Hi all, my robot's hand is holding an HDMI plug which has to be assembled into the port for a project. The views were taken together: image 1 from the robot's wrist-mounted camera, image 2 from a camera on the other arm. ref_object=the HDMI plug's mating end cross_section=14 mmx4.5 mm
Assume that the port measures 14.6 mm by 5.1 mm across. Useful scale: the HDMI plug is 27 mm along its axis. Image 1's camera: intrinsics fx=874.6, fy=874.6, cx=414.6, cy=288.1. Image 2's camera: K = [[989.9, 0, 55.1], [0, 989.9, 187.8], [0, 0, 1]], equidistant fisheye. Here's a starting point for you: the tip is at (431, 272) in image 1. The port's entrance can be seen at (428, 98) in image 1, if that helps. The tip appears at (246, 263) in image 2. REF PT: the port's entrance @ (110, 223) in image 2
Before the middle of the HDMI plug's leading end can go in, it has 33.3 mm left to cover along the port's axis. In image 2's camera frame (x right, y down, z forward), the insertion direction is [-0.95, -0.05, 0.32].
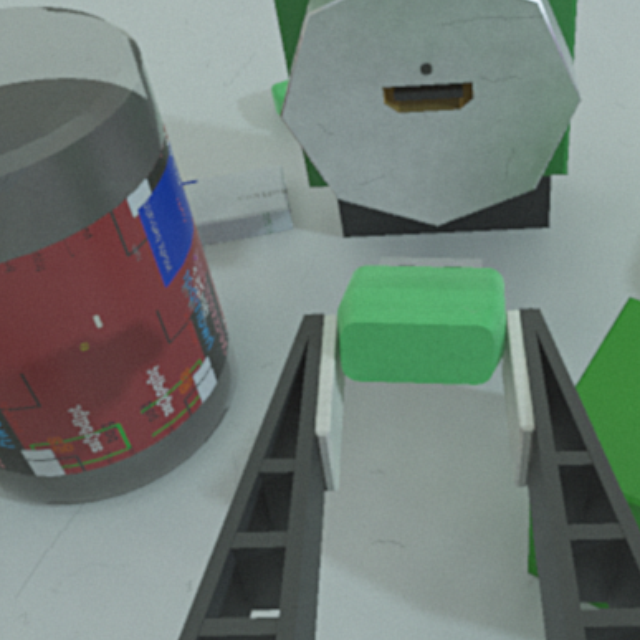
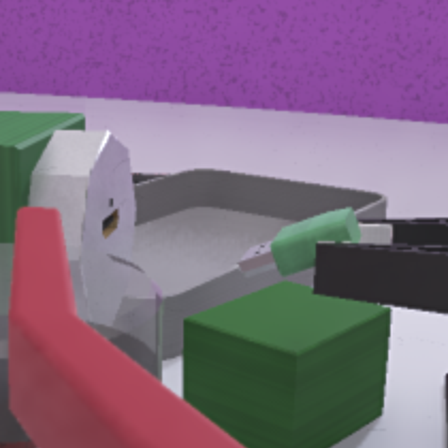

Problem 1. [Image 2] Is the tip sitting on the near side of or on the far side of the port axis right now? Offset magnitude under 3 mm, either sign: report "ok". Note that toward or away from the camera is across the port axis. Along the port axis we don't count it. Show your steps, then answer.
Image 2: tip at (246, 263), port at (110, 223)
Image 1: tip at (431, 272), port at (428, 98)
Let g be the gap along the axis, d the offset away from image 2's camera, and s the offset downward in image 2
s ≈ 7.6 mm
In image 2 it looks 32.7 mm out along the axis: 0.96 g + 0.27 d = 32.7
In image 1 it looks 0.5 mm across the axis (right is positive): 0.98 d - 0.22 s = 0.5
Solving: g = 33.4 mm, d = 2.2 mm
Final answer: ok
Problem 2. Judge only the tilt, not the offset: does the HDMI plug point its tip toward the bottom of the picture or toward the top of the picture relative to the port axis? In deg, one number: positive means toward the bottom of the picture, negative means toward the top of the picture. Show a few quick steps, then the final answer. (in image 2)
Tip at (246, 263)
20 mm back along its center line: (325, 237)
If it were straight, that would be at (330, 268)
The difference has a component of 31.2 px toward the top of the picture
At about 4.32 px/mm, that's 31.2 / 4.32 = 7.2 mm
Its rear end leans asin(7.2 / 20) = 21° that way, so its tip points toward the bottom of the picture
Final answer: 21
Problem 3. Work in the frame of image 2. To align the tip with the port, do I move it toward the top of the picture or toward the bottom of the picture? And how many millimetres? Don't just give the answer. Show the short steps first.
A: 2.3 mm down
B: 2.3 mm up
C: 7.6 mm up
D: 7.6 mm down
Tip at (246, 263), port at (110, 223)
Gap along the axis ≈ 33.3 mm
Pushed straight in, it lands at (111, 255)
Its miss has a component of 31.1 px toward the bottom of the picture
Scale that way ≈ 4.11 px/mm
Offset = 31.1 / 4.11 = 7.6 mm
Final answer: C
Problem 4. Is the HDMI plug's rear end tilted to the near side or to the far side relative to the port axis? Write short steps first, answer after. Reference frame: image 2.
If it were straight, the HDMI plug would be seen about 82° from end-on
It's seen about 74° from end-on
Its rear end leans 82 - 74 = 8° to the near side, so its tip points to the far side
Final answer: Near side
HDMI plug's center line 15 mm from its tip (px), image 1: (424, 313)
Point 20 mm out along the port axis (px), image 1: (428, 170)
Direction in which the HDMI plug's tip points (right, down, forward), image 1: [0.08, -0.35, 0.93]
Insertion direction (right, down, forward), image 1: [0.01, -0.68, 0.73]
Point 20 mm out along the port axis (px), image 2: (191, 228)
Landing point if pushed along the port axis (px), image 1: (431, 139)
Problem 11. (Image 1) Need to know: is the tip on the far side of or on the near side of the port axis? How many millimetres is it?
Far side, 7.9 mm
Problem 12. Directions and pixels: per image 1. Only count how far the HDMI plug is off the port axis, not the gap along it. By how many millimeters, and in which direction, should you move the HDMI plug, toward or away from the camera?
7.9 mm toward the camera
